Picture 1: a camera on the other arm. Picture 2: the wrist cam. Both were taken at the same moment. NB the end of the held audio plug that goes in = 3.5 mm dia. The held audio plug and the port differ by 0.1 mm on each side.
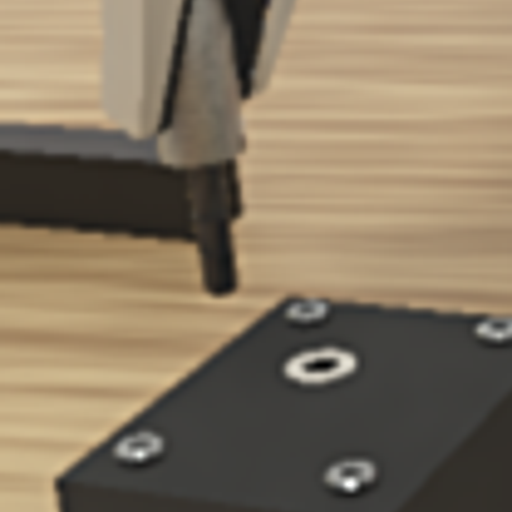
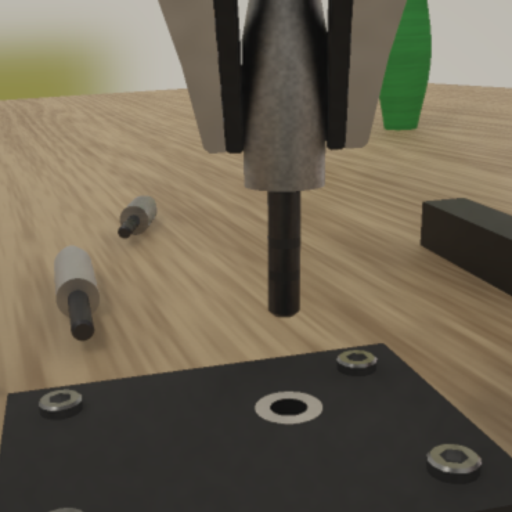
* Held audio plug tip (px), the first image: (222, 293)
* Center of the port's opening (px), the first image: (321, 365)
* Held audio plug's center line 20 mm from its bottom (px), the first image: (194, 91)
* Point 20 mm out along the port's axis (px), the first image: (297, 162)
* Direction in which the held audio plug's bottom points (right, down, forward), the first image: [0.10, 0.95, 0.30]
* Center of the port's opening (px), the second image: (288, 407)
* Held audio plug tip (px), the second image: (283, 314)
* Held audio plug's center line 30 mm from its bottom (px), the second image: (284, 15)
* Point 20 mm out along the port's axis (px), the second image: (285, 201)
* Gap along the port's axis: 5.0 mm
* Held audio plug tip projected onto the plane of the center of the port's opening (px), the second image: (284, 356)
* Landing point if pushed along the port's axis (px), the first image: (228, 341)
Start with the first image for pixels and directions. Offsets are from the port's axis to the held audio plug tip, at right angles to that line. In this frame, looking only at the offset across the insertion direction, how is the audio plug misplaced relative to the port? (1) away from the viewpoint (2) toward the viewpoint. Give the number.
1
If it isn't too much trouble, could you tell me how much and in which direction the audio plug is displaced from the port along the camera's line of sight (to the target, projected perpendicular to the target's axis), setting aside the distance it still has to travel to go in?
8.9 mm away from the camera
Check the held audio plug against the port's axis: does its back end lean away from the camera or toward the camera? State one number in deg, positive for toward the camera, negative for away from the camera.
-2
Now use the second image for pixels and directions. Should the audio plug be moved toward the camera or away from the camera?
toward the camera
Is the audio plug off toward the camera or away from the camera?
away from the camera
